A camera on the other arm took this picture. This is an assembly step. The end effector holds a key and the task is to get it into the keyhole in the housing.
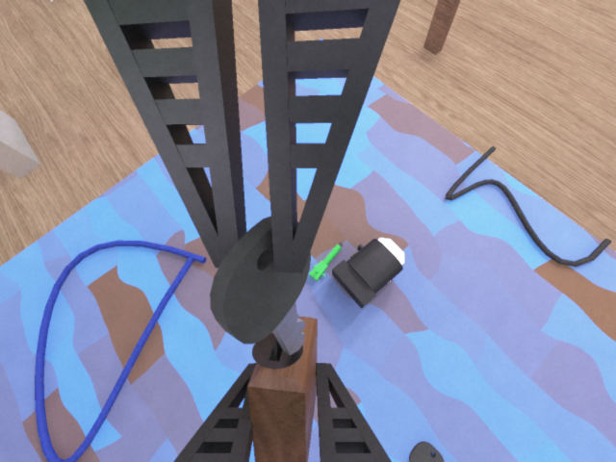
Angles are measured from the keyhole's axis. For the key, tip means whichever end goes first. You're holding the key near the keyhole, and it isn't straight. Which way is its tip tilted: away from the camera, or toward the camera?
away
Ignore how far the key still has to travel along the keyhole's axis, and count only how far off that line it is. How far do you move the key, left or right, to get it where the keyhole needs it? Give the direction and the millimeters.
5.7 mm left
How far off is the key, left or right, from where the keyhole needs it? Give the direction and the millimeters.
5.7 mm right
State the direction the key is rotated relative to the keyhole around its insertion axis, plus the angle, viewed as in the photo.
clockwise, 29°
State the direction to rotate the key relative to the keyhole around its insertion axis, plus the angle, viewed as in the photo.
counterclockwise, 29°
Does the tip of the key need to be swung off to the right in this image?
No.
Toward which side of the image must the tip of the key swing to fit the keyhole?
Left
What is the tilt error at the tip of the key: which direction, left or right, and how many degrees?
Right, 11°
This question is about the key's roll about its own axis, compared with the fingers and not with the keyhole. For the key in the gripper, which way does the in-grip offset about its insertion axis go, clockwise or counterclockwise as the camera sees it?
clockwise
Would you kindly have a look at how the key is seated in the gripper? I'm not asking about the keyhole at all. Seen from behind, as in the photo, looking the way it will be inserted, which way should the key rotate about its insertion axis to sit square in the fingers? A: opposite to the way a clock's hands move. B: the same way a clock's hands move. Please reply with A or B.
A
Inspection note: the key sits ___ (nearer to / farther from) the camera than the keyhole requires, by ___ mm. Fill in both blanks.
Nearer to, 0.7 mm
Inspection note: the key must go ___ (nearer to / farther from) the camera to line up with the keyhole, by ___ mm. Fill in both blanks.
Farther from, 0.7 mm
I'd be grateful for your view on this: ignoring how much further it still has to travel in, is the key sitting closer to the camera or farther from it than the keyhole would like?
closer
